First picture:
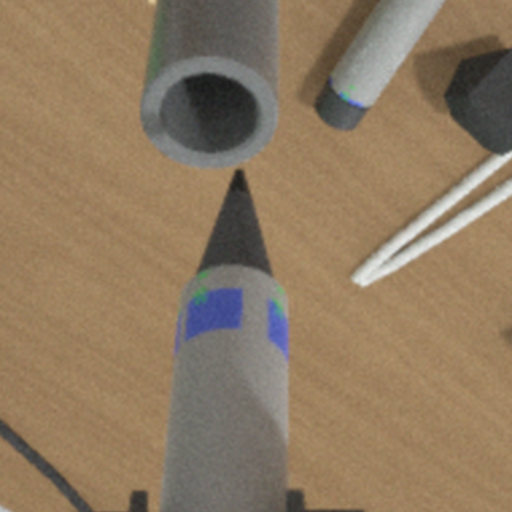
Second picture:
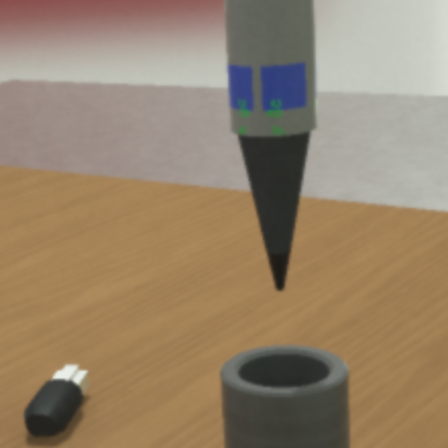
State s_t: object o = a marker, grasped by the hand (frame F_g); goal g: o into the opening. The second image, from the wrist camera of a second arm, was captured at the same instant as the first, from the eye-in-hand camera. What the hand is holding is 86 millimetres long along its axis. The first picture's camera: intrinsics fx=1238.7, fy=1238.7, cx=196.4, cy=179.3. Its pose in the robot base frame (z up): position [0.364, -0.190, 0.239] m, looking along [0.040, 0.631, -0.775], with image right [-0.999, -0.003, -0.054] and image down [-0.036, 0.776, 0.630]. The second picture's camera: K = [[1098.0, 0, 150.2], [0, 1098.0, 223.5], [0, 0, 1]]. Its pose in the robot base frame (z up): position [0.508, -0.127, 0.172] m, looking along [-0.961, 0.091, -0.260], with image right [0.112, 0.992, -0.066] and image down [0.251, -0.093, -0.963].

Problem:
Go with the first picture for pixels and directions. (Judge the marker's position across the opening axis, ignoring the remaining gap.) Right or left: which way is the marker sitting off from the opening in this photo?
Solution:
right
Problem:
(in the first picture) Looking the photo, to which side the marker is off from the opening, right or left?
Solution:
Right
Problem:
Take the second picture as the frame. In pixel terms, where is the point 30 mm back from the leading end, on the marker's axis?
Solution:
[271, 74]
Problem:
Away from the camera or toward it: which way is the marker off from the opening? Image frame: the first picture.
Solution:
away
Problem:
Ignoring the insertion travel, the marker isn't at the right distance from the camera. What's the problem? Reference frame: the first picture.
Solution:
It's too far from the camera.
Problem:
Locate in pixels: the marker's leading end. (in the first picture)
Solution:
[239, 171]
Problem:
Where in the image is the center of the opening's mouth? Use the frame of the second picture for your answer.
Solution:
[283, 367]
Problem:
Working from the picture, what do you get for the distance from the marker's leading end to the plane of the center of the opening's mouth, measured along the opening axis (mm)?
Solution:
9.9 mm
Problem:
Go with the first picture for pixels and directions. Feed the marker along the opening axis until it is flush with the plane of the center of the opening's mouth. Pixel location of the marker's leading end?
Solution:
[241, 122]
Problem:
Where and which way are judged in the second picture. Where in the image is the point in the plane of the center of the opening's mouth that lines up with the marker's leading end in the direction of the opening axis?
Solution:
[282, 355]
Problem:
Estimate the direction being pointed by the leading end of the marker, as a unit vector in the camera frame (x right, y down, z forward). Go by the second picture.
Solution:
[0.07, 0.96, 0.26]
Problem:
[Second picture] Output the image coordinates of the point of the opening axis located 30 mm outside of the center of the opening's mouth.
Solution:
[275, 154]
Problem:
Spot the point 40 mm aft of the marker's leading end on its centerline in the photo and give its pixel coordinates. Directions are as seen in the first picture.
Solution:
[227, 432]
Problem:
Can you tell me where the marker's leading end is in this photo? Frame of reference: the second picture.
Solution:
[280, 289]
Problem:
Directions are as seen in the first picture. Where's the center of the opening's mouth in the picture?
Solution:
[208, 116]
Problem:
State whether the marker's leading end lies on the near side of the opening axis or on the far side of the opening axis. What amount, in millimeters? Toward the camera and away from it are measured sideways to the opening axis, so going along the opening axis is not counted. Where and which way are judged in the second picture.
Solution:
Far side, 4.3 mm
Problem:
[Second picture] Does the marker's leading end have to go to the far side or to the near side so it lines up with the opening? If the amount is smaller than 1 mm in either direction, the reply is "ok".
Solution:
Near side
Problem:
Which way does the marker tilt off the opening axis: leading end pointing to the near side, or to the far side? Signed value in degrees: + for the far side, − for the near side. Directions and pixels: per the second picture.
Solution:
0
